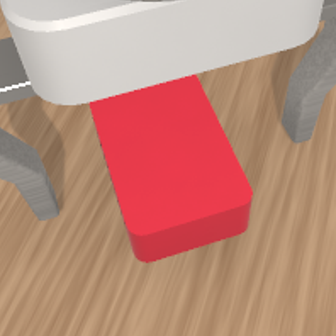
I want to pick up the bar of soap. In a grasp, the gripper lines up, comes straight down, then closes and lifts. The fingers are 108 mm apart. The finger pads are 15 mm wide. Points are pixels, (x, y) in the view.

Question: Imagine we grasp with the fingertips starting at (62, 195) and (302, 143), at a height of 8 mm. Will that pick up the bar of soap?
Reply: Yes
